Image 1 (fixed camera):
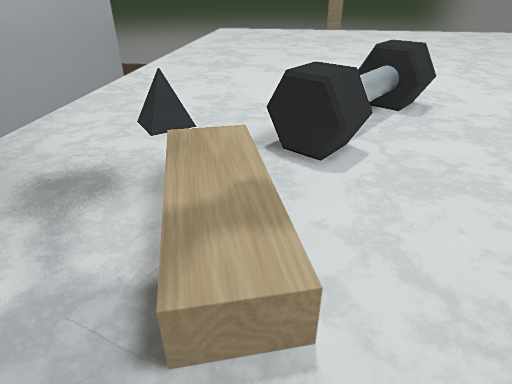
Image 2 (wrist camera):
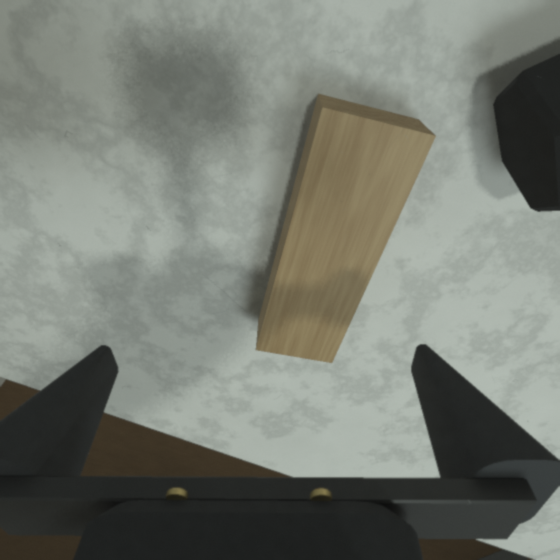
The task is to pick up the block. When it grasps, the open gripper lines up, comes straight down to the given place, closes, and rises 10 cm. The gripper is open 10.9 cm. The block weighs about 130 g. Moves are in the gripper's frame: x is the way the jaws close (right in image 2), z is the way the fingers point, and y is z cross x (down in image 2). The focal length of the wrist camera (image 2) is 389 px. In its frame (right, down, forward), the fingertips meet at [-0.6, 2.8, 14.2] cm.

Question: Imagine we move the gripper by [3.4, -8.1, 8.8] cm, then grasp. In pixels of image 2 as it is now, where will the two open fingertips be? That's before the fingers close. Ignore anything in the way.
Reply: [215, 69] and [475, 63]

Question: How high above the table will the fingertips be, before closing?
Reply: 1.6 cm

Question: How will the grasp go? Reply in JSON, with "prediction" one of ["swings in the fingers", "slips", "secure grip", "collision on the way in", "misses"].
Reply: {"prediction": "misses"}

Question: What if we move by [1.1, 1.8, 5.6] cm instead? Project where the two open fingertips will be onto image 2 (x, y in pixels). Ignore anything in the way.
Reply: [185, 299] and [400, 297]

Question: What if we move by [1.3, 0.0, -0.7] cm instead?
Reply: [145, 371] and [456, 371]

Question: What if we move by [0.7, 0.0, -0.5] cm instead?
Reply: [127, 369] and [436, 368]

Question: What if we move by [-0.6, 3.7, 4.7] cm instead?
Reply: [154, 338] and [364, 337]

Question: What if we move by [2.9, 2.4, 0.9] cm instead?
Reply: [205, 380] and [466, 380]

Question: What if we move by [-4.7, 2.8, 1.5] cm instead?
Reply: [40, 376] and [285, 375]

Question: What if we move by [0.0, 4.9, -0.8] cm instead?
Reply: [140, 450] and [396, 451]
